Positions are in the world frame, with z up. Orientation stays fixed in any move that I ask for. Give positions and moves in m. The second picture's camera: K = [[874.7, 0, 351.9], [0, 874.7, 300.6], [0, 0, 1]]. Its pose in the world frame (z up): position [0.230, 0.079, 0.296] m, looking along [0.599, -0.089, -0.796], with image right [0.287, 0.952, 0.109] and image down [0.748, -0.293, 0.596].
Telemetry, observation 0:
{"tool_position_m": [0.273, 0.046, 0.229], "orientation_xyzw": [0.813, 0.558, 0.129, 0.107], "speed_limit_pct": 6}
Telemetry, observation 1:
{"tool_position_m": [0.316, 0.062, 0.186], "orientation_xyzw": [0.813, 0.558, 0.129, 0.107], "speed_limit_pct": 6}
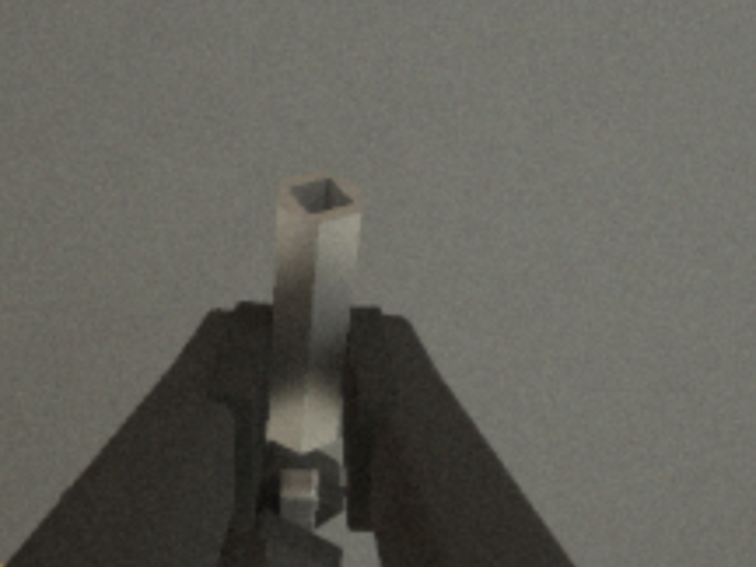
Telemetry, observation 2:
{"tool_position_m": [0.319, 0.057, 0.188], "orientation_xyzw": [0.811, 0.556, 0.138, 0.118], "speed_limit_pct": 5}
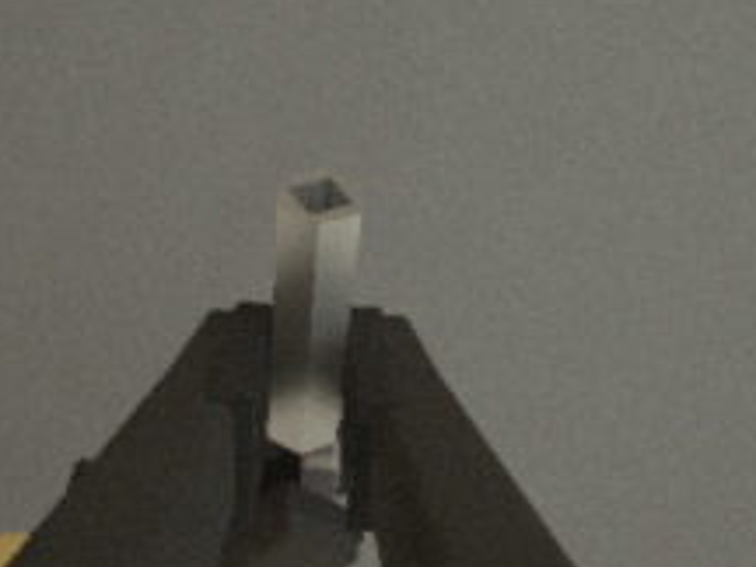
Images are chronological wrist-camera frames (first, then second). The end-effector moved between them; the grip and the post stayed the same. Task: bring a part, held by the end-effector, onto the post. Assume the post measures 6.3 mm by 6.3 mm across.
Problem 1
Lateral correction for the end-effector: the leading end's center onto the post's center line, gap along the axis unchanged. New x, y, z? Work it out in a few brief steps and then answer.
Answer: Now at [0.319, 0.057, 0.188]
Move by [0.001, 0.003, 0.000]
x: 0.319 + 0.001 = 0.320
y: 0.057 + 0.003 = 0.060
z: 0.188 + 0.000 = 0.188
Answer: [0.320, 0.060, 0.188]

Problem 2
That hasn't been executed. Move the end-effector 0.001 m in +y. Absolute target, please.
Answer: [0.319, 0.058, 0.188]

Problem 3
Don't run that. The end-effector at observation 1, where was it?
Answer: [0.316, 0.062, 0.186]
